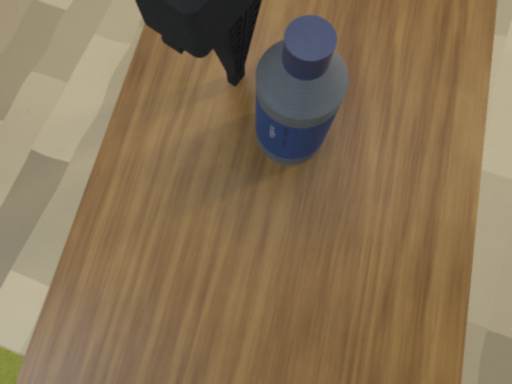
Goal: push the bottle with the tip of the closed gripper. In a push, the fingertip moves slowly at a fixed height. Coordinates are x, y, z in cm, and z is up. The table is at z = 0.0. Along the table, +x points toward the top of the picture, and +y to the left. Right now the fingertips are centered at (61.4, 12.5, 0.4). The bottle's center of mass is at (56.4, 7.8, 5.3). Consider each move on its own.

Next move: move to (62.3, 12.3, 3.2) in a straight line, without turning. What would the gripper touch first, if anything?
Nothing

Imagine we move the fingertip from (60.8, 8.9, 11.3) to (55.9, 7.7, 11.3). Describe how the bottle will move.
It starts to tip over.

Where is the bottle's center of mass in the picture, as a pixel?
(296, 103)

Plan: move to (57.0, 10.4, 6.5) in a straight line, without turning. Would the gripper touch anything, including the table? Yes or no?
Yes

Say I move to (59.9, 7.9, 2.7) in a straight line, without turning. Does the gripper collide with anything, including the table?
Yes
